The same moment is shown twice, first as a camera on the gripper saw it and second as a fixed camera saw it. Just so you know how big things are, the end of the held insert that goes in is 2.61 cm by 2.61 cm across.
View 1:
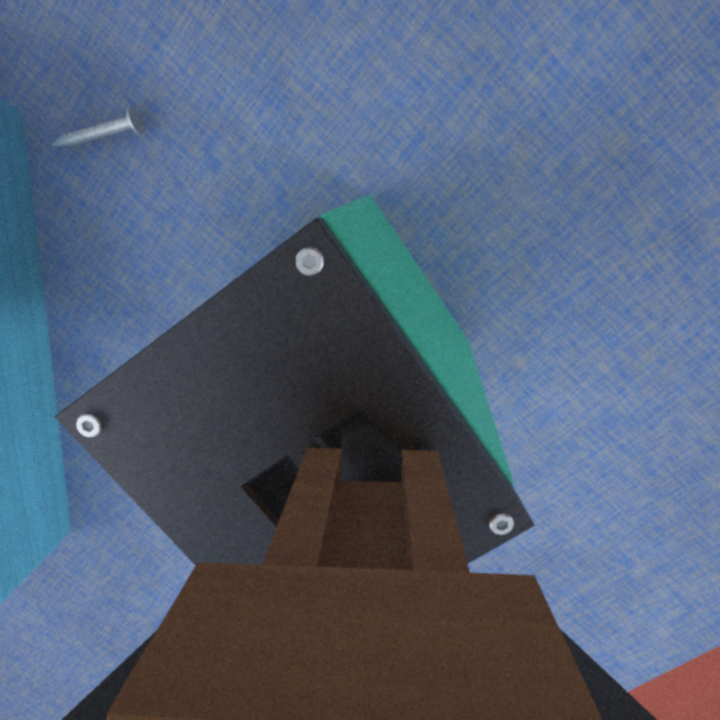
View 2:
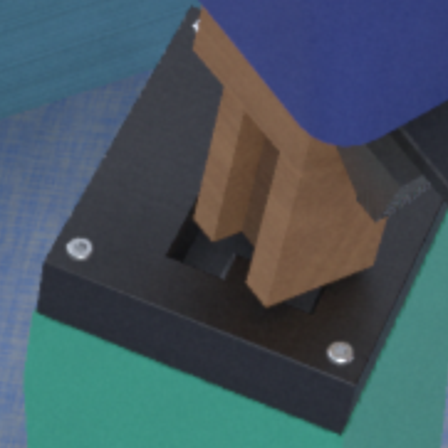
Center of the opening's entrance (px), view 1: (345, 502)
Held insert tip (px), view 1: (371, 507)
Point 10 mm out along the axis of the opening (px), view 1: (344, 531)
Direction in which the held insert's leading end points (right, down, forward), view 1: [0.06, -0.21, 0.98]
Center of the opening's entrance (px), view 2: (267, 230)
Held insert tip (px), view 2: (282, 244)
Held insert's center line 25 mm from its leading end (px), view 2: (305, 157)
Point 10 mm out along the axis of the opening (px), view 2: (274, 198)
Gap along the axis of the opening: 1.6 mm
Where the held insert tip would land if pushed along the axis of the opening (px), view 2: (281, 249)
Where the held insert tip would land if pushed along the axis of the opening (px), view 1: (371, 502)
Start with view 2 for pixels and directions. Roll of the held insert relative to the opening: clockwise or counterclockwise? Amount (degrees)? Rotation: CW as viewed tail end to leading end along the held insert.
Clockwise, 35°
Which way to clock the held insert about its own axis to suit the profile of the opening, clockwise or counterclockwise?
Counterclockwise
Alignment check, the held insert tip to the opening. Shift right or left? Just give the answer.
Left
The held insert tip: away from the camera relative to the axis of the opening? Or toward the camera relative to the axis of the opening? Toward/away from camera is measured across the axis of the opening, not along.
Toward
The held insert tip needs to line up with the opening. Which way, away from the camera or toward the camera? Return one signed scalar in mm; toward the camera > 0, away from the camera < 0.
-3.9
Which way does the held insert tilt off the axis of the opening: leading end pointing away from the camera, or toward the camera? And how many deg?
Toward, 5°
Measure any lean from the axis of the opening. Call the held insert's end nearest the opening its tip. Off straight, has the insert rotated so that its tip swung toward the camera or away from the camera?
Toward the camera
